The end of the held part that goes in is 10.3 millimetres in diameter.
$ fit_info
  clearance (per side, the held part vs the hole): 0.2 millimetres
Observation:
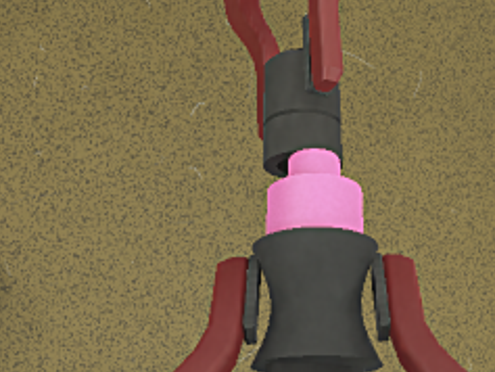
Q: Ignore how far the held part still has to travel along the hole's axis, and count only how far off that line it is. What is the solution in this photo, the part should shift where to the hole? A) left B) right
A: A
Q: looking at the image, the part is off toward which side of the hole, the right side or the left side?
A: the right side
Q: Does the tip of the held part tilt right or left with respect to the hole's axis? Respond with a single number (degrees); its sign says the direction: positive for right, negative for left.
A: 0
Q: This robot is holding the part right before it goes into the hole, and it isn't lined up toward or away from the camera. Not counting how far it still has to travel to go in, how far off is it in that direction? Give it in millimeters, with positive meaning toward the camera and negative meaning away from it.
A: +4.4 mm
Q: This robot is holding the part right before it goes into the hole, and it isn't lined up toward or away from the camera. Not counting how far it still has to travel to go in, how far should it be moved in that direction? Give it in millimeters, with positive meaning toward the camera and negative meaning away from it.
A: -4.4 mm
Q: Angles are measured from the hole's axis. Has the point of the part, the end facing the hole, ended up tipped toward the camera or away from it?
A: Away from it
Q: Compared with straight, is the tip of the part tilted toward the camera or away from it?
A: The tip is tilted 4° away from the camera.
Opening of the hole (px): (302, 166)
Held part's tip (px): (313, 160)
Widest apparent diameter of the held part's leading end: 49 px
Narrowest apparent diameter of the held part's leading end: 22 px
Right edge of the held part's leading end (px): (338, 159)
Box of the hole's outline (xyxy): [277, 156, 328, 175]
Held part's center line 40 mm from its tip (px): (316, 359)
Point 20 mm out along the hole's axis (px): (304, 260)
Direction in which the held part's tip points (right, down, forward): [-0.01, -0.96, 0.28]
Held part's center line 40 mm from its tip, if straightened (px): (317, 361)
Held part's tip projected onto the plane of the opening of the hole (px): (313, 157)
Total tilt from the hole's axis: 4°
